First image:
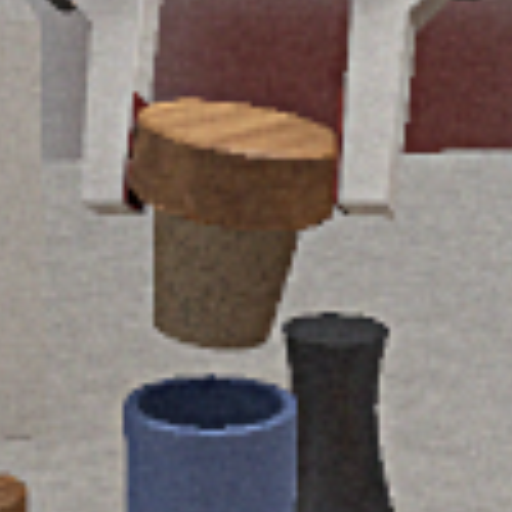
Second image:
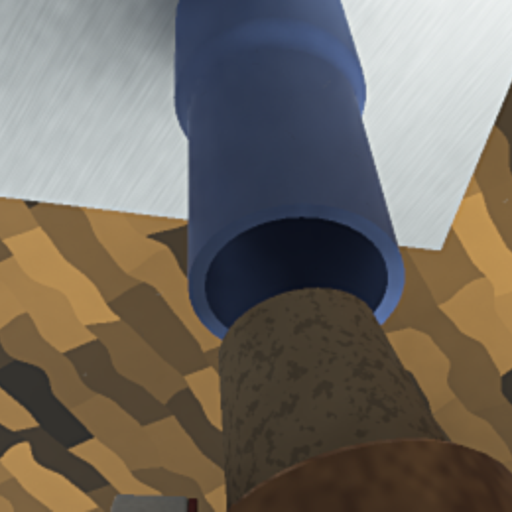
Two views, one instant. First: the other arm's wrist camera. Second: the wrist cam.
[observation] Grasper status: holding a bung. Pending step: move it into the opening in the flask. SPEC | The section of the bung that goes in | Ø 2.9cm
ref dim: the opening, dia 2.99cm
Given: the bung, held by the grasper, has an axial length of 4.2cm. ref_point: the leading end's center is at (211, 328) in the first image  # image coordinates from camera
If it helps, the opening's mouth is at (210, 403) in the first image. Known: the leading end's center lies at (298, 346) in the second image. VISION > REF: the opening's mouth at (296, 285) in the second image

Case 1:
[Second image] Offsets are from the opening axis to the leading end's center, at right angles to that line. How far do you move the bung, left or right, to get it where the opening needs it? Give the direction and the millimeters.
0.9 mm right
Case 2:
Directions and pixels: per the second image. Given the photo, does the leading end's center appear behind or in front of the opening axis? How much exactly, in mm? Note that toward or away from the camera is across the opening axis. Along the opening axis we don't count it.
4.1 mm in front
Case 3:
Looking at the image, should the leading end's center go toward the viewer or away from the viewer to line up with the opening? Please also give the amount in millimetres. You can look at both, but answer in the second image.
4.1 mm away
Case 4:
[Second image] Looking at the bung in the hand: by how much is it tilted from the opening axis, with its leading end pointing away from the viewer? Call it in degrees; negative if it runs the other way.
-1
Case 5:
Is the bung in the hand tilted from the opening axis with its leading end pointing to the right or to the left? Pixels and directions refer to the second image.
left
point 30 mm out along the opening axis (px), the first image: (211, 259)
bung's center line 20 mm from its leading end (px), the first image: (225, 234)
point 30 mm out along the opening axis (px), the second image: (322, 469)
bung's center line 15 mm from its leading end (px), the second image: (328, 446)
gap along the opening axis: 14.5 mm
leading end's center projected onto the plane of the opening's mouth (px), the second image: (288, 268)
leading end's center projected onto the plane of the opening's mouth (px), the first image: (210, 396)
